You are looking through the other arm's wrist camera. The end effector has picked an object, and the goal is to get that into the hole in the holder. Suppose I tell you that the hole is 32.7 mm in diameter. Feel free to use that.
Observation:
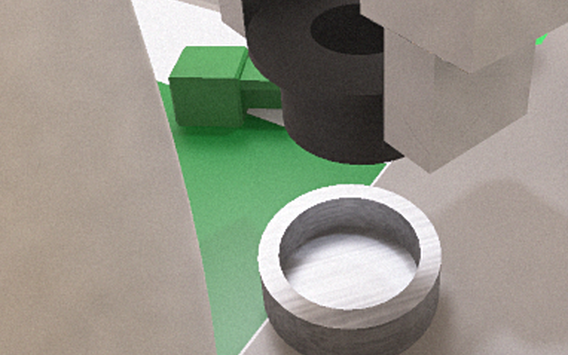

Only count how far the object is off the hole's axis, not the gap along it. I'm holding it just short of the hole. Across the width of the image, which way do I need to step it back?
To the left.
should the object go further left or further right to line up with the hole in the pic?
further left
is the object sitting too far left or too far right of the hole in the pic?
too far right
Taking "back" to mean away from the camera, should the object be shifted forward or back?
forward
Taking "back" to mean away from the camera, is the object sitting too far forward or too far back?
too far back
